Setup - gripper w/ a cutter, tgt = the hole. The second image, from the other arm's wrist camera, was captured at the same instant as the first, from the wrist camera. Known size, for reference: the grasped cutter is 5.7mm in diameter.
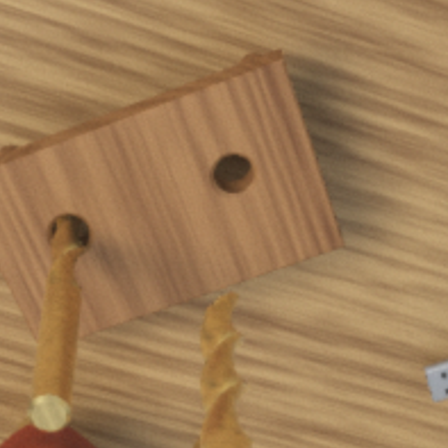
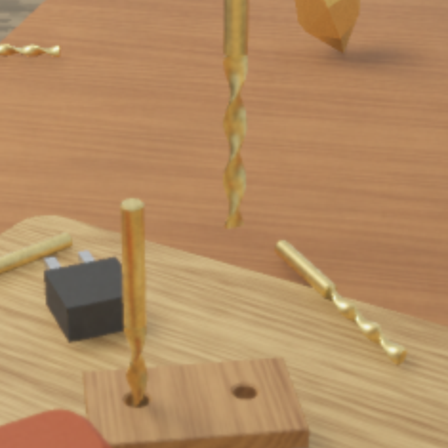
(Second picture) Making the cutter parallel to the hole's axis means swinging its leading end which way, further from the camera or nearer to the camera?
further
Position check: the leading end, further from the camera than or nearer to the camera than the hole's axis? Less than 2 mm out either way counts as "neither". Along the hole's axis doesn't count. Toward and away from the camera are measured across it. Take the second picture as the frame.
neither
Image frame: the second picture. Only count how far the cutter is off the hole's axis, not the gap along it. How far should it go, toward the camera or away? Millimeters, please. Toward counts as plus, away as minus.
+1.6 mm
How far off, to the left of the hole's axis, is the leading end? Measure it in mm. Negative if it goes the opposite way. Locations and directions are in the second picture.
+4.0
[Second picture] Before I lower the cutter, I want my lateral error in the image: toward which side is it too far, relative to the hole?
The left.
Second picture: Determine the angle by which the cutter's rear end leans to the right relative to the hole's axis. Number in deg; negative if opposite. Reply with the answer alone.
-1
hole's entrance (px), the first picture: (234, 175)
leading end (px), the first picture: (221, 307)
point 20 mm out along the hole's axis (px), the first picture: (240, 225)
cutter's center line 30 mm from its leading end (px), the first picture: (225, 403)
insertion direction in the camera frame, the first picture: [-0.03, -0.57, 0.82]
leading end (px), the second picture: (233, 225)
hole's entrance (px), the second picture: (245, 390)
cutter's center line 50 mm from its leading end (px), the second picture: (236, 22)
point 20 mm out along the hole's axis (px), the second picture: (246, 327)
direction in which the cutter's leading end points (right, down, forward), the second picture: [0.02, 0.90, 0.43]
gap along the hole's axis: 48.6 mm
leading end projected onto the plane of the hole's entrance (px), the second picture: (230, 387)
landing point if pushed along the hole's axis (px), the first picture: (208, 170)
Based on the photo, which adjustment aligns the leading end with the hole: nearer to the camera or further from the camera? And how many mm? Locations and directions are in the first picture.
further, 1.4 mm
